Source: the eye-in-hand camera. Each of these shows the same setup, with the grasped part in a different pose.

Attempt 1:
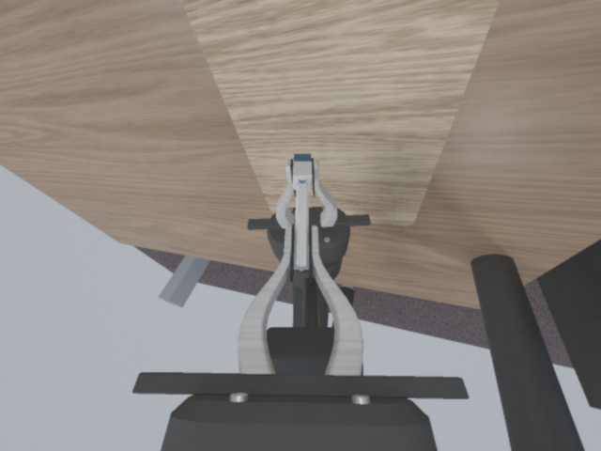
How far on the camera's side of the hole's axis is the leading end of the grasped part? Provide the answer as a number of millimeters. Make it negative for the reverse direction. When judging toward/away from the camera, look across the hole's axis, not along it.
0.0
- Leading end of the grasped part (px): [302, 186]

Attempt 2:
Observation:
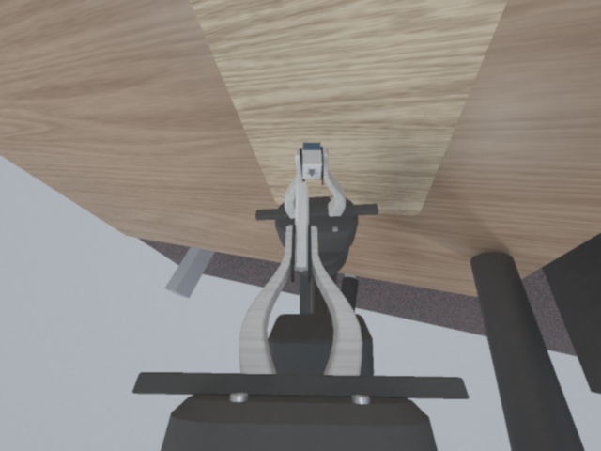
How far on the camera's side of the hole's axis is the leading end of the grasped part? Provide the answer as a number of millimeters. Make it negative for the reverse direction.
-2.3
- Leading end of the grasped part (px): [302, 184]

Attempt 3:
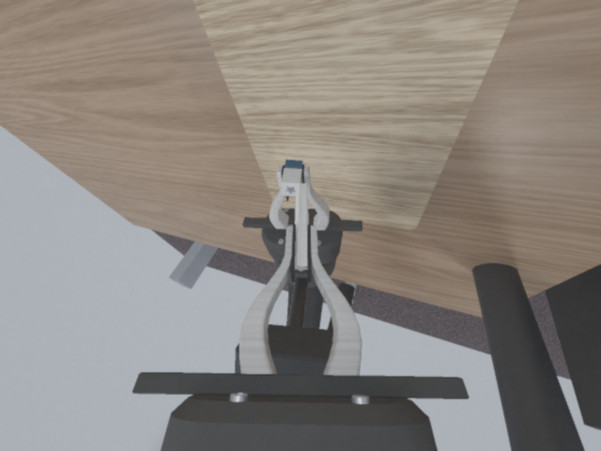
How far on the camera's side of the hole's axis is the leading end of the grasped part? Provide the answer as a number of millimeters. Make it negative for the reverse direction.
5.7
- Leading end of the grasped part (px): [302, 186]

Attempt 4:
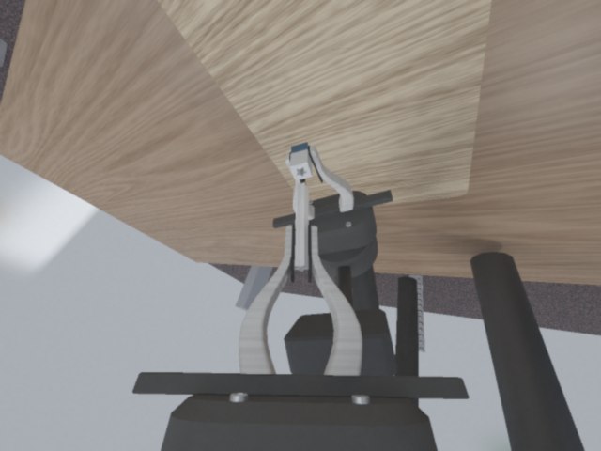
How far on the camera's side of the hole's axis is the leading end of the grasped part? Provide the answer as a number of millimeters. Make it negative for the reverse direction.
-1.3
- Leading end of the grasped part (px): [302, 186]

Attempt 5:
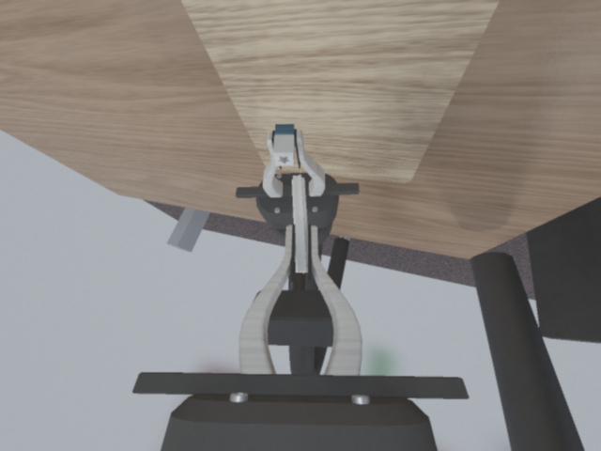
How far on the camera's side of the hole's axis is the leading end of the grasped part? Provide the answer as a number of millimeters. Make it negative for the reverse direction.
-0.9
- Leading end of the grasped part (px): [297, 178]
